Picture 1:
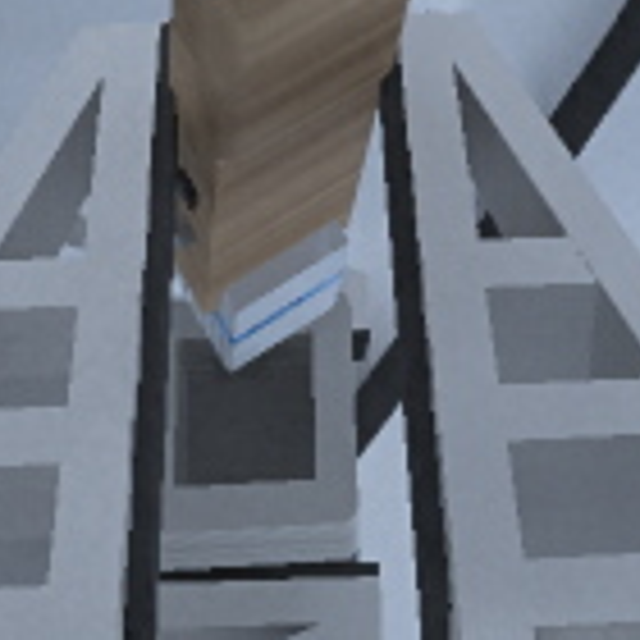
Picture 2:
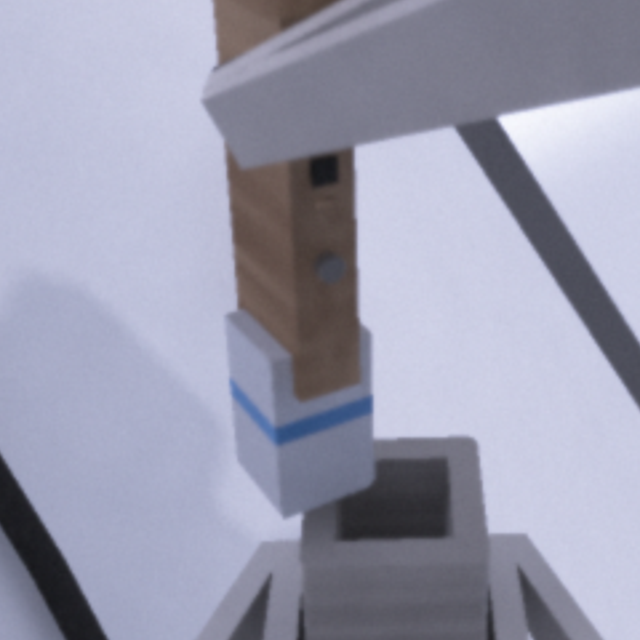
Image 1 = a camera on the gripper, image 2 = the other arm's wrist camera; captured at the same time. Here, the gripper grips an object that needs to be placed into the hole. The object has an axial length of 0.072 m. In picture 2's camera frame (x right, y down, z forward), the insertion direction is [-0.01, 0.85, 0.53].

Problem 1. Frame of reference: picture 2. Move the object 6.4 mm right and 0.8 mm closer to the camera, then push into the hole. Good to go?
Not yet. Swing the object's rear end 5 deg closer to the camera, pivoting on its tip. Roll it 30 deg clockwise, as seen from its rear end. Then make that move, and slide it straight in.
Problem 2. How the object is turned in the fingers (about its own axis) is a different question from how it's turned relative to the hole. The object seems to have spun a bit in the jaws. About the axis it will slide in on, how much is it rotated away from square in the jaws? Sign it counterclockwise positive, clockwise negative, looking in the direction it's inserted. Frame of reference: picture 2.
30°
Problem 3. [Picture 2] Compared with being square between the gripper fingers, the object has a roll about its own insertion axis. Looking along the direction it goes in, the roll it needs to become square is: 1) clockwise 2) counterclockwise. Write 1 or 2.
1
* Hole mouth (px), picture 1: (244, 408)
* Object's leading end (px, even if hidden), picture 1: (250, 290)
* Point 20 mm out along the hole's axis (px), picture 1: (225, 310)
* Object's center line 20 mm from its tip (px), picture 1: (266, 177)
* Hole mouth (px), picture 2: (394, 497)
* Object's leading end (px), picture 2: (305, 478)
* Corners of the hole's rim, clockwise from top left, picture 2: (338, 460), (447, 457), (454, 537), (335, 541)
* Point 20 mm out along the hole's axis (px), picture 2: (389, 268)
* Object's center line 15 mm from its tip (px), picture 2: (295, 298)
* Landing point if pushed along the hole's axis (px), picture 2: (306, 495)
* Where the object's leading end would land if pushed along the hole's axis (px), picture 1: (251, 298)
